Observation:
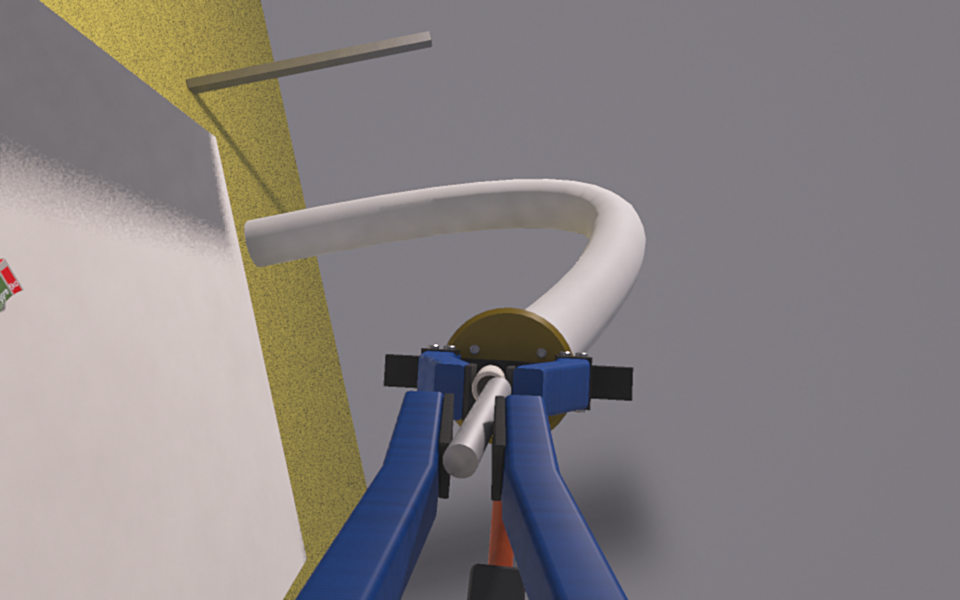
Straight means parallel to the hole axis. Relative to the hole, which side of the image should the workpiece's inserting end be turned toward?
Left
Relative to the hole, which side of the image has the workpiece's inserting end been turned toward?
Right
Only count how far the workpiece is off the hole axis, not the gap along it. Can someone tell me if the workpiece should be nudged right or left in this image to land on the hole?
It should be nudged left.
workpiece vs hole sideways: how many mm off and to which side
2.7 mm, right
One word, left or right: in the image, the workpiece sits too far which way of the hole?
right
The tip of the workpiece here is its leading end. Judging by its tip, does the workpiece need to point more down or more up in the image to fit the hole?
down
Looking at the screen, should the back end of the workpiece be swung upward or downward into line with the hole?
upward
